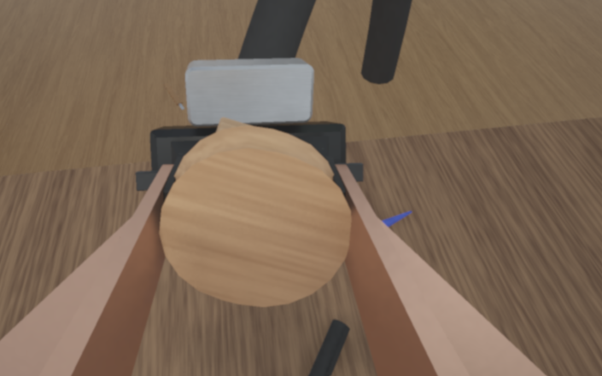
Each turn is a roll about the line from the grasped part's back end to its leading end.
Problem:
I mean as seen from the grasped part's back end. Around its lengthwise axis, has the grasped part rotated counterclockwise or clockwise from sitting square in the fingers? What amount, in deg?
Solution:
Clockwise, 18 degrees

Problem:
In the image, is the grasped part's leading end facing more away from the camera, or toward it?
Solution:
Away

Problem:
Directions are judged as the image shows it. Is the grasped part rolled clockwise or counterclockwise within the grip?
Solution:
Clockwise

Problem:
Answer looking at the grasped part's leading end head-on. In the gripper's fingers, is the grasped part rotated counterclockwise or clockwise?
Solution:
Counterclockwise

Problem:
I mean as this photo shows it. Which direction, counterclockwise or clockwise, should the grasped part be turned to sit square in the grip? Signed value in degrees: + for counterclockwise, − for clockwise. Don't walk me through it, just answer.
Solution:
18
